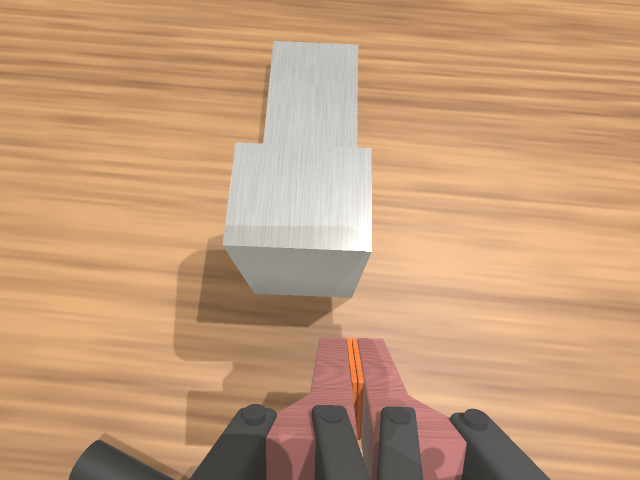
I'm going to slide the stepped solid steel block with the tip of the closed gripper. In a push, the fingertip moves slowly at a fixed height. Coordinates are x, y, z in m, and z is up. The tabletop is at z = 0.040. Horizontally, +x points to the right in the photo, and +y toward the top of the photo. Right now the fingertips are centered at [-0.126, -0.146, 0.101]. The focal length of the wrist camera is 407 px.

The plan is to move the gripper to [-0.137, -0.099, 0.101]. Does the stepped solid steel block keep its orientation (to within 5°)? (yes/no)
yes

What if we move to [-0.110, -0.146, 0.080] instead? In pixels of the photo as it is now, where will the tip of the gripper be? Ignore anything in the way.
[392, 365]

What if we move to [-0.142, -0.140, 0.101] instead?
[294, 341]

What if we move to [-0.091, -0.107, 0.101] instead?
[457, 233]

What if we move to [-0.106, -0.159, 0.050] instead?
[390, 404]
